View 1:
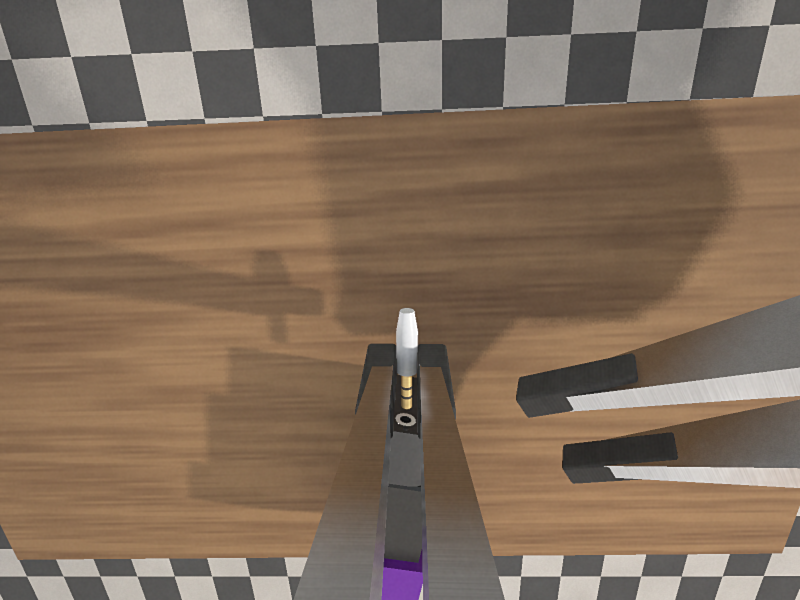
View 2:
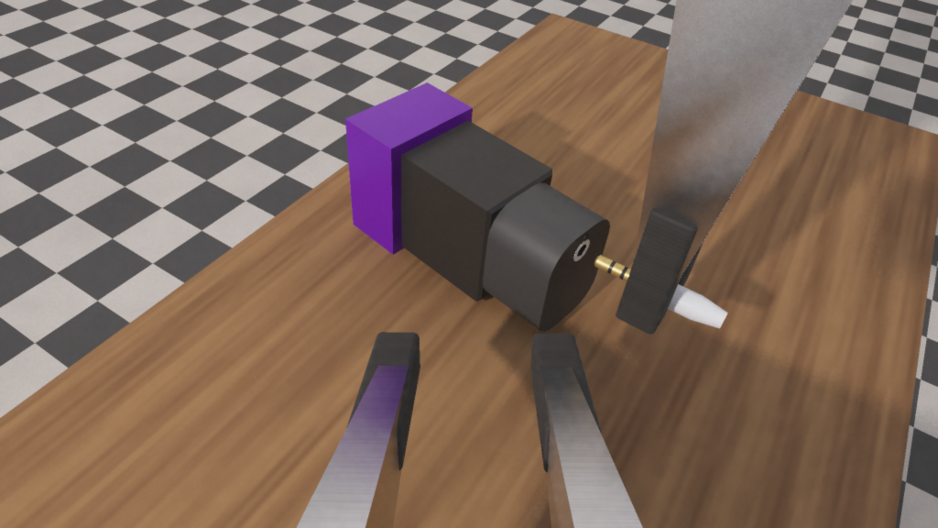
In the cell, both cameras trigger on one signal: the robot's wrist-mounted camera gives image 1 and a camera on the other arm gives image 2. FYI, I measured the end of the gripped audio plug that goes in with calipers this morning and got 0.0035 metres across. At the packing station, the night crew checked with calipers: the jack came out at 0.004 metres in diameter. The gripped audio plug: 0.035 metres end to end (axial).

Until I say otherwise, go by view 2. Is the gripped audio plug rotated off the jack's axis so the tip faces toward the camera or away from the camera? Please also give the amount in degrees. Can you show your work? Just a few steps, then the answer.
If it were straight, the gripped audio plug would be seen about 72° from end-on
It's seen about 78° from end-on
Its tail end leans 78 - 72 = 6° away from the camera, so its tip points toward the camera
=> 6° toward
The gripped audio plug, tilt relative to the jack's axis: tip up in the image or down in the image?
Down
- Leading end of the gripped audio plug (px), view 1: x=406, y=407
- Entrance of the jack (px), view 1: x=405, y=419
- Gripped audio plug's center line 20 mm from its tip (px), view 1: x=406, y=354
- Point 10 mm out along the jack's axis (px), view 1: x=410, y=394
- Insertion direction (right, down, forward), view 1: [-0.16, 0.92, 0.37]
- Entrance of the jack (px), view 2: x=581, y=250
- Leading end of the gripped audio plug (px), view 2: x=596, y=259
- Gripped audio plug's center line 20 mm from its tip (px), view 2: x=666, y=293
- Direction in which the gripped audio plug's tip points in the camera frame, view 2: [-0.82, -0.43, 0.37]
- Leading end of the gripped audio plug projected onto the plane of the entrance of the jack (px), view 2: x=582, y=250
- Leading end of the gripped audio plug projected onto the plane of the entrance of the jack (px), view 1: x=404, y=418
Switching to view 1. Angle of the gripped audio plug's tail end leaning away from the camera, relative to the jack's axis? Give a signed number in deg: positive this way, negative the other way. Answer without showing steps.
-1
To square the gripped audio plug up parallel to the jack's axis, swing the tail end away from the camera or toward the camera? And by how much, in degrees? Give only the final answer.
1° away
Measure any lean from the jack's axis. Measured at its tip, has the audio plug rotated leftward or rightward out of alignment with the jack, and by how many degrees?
Rightward, 9°
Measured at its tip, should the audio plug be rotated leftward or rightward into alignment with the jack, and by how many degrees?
Leftward, 9°
